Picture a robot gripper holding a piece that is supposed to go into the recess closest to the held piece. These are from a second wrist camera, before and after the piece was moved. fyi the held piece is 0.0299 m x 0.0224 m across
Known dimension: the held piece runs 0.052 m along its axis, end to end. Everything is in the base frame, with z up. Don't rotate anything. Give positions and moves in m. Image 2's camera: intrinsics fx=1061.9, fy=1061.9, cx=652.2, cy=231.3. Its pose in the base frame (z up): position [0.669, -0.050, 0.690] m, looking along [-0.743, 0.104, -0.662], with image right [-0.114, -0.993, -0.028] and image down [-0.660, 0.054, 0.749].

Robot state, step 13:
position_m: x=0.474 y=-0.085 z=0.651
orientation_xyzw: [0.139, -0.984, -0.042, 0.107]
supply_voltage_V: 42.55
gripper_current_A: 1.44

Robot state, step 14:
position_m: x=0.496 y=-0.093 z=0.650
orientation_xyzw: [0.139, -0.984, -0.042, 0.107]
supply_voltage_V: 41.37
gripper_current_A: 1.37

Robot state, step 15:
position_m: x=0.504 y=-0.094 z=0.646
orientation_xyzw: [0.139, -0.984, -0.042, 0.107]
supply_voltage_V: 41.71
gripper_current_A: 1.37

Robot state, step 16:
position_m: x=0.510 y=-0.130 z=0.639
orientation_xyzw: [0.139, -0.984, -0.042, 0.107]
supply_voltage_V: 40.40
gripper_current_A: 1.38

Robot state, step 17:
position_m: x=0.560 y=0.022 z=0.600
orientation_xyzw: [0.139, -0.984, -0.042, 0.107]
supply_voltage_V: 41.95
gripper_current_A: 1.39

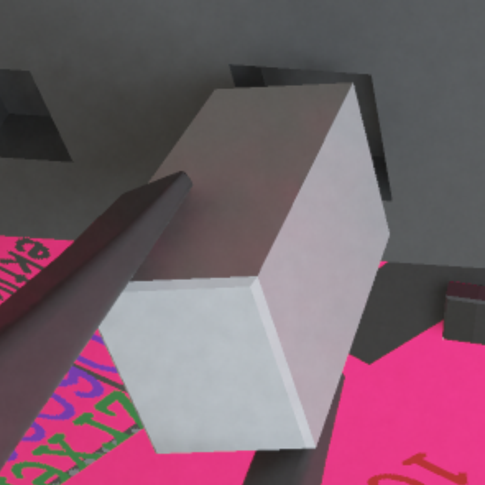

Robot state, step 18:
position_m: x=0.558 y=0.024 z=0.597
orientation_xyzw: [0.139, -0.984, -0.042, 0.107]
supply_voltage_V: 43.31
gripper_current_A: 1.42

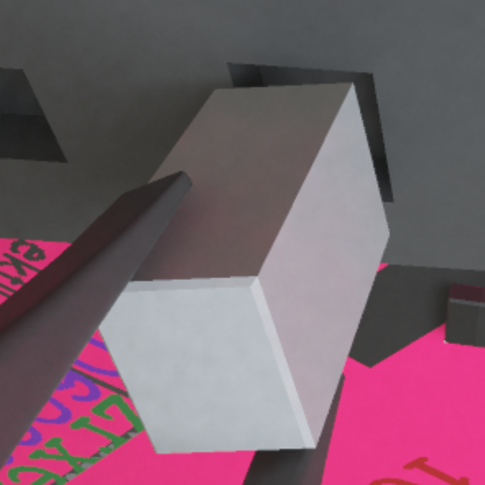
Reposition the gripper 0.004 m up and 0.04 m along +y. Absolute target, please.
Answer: x=0.558 y=0.064 z=0.601
